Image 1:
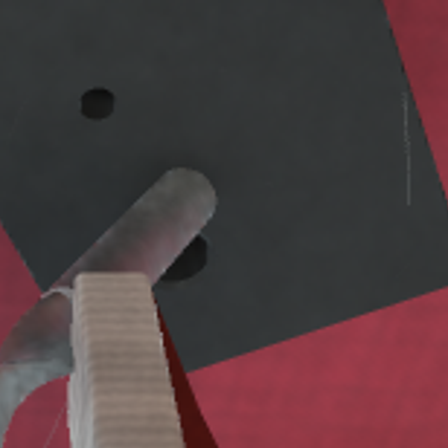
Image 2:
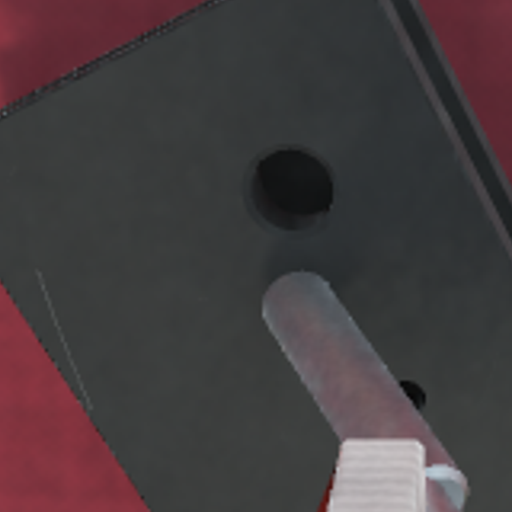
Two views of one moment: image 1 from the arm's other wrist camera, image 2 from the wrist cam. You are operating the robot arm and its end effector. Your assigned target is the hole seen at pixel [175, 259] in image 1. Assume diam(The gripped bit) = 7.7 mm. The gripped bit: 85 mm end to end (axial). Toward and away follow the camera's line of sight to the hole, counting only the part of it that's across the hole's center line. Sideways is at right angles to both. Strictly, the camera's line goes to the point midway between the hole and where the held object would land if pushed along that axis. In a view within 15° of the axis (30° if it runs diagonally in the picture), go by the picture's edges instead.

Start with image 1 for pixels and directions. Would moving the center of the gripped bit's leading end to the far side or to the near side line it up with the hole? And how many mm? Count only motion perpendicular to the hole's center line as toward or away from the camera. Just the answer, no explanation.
far side, 10.8 mm
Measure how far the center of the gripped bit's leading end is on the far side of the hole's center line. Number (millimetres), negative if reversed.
-10.8
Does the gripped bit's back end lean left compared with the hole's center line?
yes
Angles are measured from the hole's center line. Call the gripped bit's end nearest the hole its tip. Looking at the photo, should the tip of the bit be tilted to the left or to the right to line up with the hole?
To the left.
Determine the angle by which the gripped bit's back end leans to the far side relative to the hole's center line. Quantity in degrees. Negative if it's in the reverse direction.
-20
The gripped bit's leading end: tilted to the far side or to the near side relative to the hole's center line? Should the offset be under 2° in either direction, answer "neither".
far side
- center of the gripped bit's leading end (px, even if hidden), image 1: (187, 196)
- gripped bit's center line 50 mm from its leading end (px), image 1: (17, 379)
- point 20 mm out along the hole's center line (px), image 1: (194, 368)
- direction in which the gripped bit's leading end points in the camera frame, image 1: [0.44, -0.40, 0.80]
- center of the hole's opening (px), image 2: (290, 192)
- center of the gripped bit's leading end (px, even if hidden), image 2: (294, 299)
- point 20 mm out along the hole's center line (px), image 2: (259, 245)
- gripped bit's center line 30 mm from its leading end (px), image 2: (398, 455)
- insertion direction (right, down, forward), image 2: [0.00, -0.41, 0.91]
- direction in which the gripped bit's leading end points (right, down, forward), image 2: [-0.44, -0.57, 0.70]
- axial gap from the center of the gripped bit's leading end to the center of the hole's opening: 1.7 mm
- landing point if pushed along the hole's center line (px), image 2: (296, 295)
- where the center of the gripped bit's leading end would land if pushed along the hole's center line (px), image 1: (185, 188)
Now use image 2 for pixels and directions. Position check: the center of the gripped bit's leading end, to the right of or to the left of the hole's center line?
right
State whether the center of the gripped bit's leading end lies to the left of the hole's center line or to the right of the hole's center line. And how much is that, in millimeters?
right, 5.5 mm
